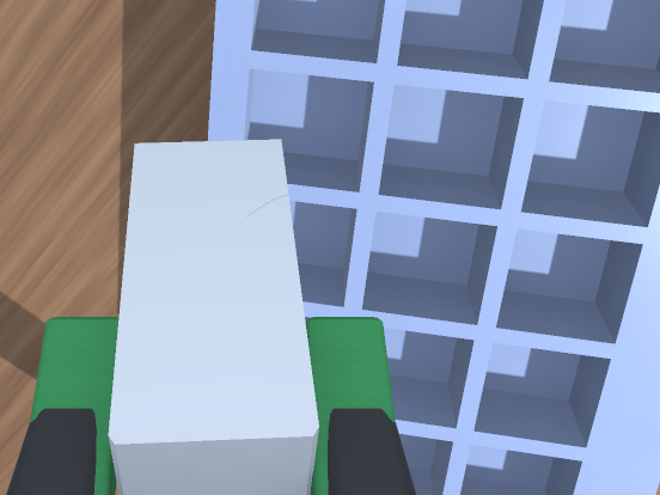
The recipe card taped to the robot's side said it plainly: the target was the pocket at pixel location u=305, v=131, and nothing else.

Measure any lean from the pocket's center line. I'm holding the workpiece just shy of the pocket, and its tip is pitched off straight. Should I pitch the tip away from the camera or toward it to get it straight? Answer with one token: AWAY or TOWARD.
AWAY

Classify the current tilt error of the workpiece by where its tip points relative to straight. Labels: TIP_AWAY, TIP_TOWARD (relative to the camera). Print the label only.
TIP_TOWARD

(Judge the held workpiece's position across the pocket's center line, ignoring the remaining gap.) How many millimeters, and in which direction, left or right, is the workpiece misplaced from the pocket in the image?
13.9 mm, left

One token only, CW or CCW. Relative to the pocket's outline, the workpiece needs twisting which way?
CW

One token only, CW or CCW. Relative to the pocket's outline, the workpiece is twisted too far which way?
CCW

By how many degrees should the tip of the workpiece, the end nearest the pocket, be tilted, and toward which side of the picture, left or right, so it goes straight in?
12° to the right

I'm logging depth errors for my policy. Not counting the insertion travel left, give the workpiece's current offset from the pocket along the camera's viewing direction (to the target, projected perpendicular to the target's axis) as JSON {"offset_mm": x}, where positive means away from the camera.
{"offset_mm": -1.2}

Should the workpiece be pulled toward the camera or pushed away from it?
pushed
